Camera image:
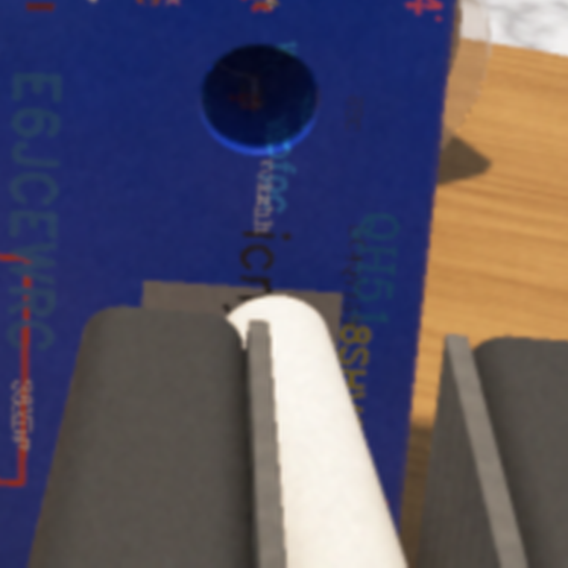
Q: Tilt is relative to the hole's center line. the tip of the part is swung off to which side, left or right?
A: left

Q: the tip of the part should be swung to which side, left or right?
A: right

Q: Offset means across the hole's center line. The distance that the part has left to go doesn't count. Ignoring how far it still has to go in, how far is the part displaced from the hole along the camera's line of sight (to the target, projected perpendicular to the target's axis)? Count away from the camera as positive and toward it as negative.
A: +1.4 mm
